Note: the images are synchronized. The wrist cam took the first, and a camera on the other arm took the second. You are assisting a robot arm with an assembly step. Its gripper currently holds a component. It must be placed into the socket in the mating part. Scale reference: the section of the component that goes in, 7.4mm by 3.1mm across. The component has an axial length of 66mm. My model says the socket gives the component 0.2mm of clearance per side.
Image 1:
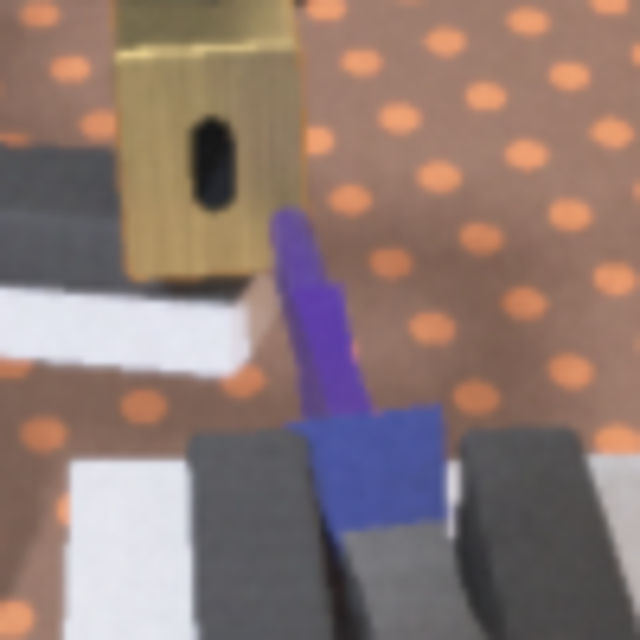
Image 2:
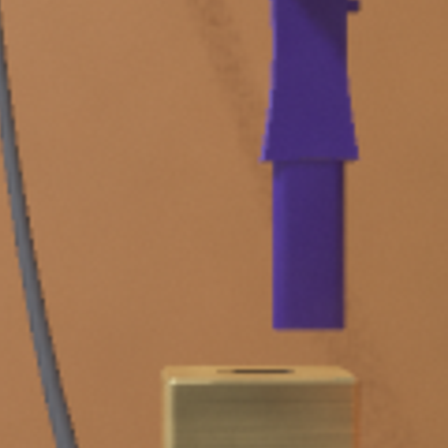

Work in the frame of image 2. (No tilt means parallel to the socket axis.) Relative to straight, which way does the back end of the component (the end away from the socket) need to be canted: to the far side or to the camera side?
Camera side

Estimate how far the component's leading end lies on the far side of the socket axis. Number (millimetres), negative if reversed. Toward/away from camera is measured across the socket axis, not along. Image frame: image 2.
+6.0

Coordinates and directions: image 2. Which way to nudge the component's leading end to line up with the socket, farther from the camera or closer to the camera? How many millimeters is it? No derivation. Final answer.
6.0 mm closer

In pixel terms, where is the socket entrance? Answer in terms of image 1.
[213, 165]

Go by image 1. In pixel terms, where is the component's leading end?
[291, 251]

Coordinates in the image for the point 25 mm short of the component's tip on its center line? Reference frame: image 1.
[337, 402]

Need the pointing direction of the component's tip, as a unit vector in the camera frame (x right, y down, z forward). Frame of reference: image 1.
[-0.08, -0.44, 0.90]

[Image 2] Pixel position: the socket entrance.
[256, 371]

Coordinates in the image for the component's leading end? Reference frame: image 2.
[309, 330]

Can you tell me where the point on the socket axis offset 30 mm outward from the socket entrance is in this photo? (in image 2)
[257, 57]

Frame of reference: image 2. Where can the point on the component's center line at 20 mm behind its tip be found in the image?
[309, 129]

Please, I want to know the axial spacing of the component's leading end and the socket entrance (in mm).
3.7

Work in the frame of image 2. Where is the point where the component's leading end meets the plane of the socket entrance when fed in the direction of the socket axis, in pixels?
[308, 366]

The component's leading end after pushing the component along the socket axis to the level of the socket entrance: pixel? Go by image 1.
[288, 232]
